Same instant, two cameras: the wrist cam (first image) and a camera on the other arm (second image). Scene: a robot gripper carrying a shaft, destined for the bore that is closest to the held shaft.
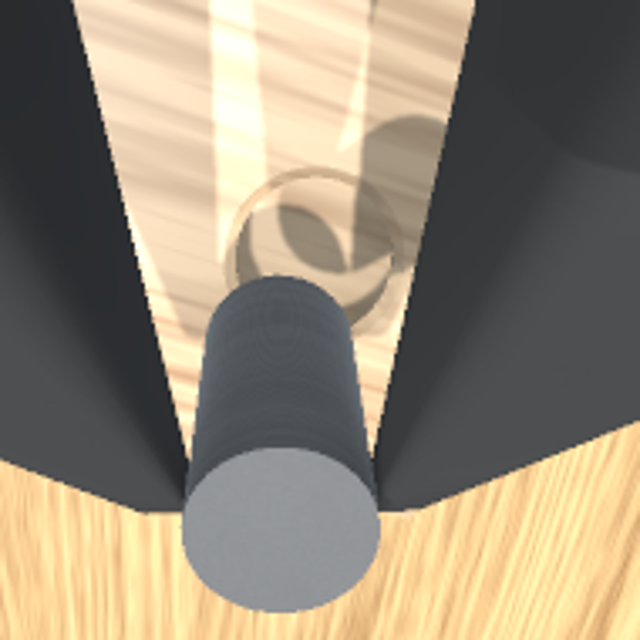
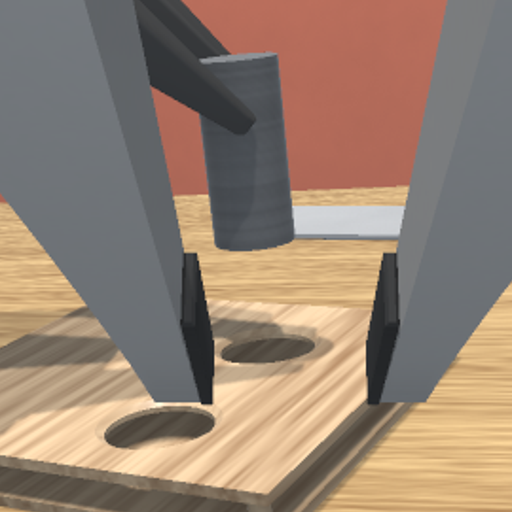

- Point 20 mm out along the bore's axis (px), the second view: (259, 276)
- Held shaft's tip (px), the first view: (278, 349)

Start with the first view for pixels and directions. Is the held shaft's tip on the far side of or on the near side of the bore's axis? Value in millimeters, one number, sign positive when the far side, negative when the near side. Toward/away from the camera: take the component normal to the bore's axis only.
1
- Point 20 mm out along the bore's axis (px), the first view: (318, 310)
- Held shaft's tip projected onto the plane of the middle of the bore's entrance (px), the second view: (266, 351)
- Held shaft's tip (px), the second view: (255, 240)
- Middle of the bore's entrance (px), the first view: (314, 264)
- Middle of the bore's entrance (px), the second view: (267, 344)
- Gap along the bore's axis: 32 mm
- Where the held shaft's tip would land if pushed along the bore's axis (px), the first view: (277, 270)
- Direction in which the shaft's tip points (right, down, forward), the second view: [0.09, 0.94, 0.33]
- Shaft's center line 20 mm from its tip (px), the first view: (279, 414)
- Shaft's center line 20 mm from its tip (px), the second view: (247, 166)

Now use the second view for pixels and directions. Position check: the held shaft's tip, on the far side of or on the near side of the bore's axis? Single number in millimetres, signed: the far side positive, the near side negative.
-6

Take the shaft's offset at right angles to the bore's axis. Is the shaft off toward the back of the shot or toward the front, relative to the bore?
Toward the front
